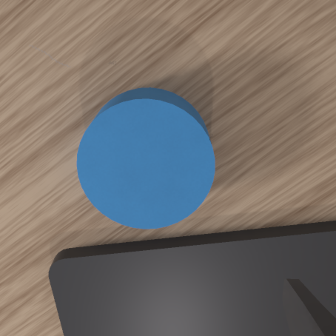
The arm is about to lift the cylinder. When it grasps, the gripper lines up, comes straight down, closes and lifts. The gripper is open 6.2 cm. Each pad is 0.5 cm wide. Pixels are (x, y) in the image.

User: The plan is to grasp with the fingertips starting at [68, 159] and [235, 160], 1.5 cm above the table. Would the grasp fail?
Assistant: No
